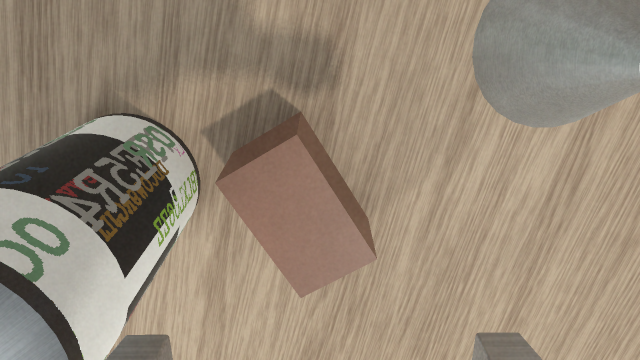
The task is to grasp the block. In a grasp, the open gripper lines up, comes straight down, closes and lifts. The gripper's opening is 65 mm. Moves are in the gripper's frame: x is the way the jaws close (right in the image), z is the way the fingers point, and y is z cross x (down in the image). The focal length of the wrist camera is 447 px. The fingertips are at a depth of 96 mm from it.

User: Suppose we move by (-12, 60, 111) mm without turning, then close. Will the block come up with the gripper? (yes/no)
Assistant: no

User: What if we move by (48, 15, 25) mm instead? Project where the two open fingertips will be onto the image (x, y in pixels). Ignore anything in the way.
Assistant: (376, 327) and (608, 326)
